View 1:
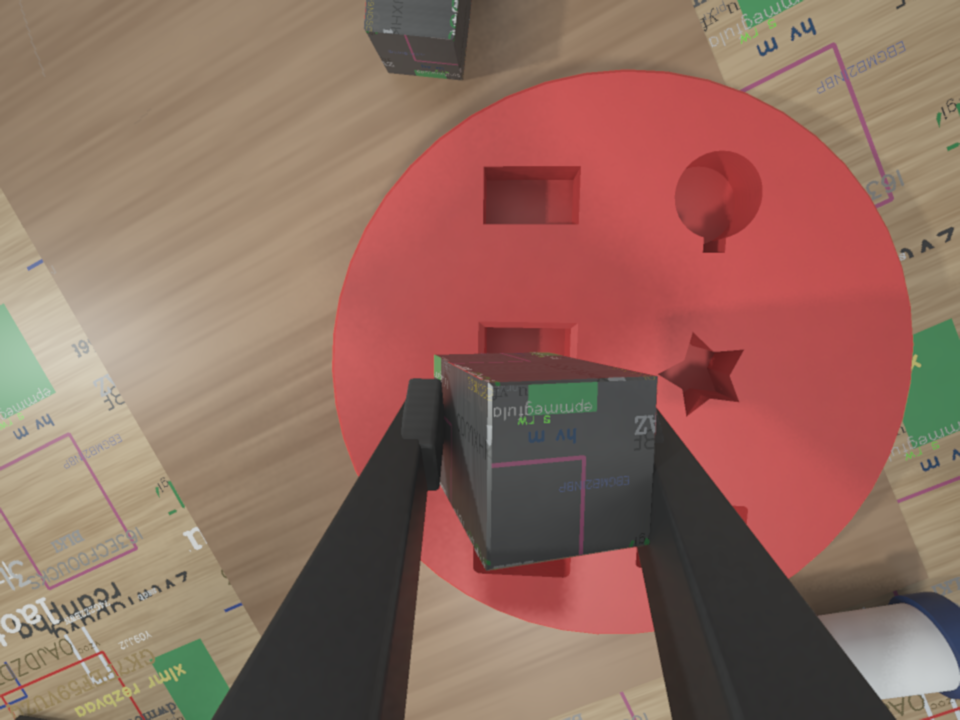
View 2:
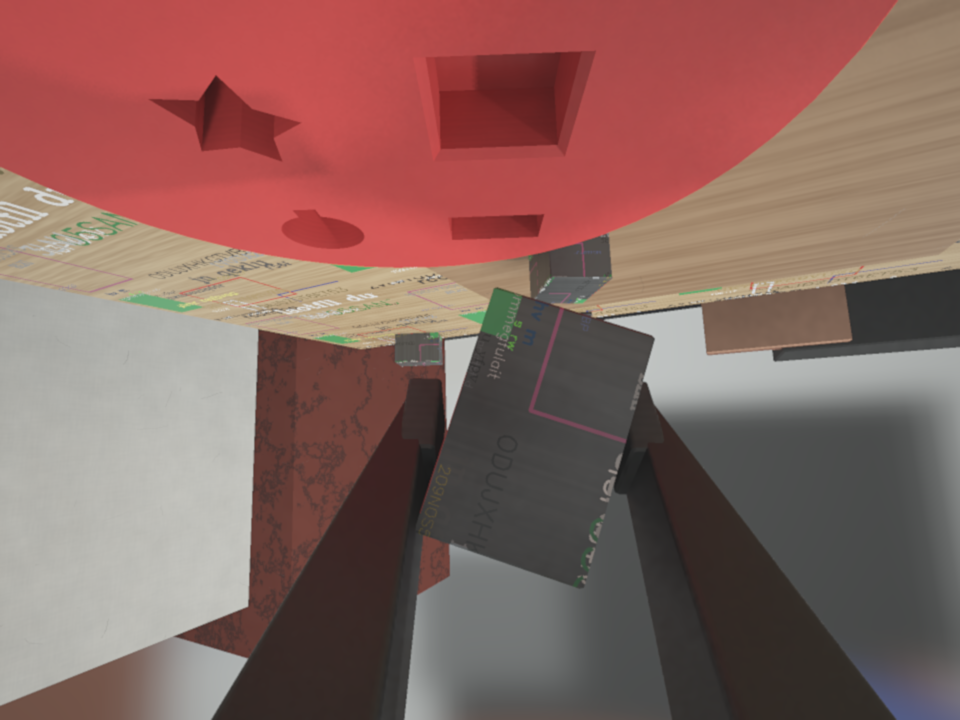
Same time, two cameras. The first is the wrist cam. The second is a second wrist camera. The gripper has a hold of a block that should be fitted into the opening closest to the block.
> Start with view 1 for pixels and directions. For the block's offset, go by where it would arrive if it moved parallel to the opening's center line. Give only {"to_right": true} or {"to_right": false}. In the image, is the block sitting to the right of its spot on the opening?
{"to_right": false}
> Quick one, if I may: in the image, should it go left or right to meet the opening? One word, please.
right
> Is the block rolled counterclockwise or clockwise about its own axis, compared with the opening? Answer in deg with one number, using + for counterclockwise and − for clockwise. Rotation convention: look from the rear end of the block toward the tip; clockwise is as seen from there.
0
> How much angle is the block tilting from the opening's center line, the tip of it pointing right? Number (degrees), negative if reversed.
-20
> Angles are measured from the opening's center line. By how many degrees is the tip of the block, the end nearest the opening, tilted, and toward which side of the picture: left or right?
20° to the left
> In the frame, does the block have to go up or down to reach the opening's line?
It has to go up in the frame.
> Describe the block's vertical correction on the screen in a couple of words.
Move it up
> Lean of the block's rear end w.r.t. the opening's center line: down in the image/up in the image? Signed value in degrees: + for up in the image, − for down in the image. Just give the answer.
1
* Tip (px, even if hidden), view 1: (491, 411)
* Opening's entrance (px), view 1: (526, 371)
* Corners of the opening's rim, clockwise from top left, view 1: (484, 327), (571, 328), (568, 414), (483, 411)
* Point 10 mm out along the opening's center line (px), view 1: (527, 376)
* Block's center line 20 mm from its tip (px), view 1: (522, 433)
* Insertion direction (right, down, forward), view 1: [0.06, -0.14, 0.99]
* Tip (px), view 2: (561, 326)
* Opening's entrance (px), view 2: (501, 115)
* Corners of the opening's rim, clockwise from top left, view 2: (425, 65), (582, 59), (558, 152), (440, 156)
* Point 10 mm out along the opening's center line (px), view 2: (503, 158)
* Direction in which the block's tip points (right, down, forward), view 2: [0.31, -0.95, 0.10]
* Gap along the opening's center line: 47 mm
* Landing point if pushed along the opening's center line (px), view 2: (548, 106)
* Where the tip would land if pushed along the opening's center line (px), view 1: (497, 377)
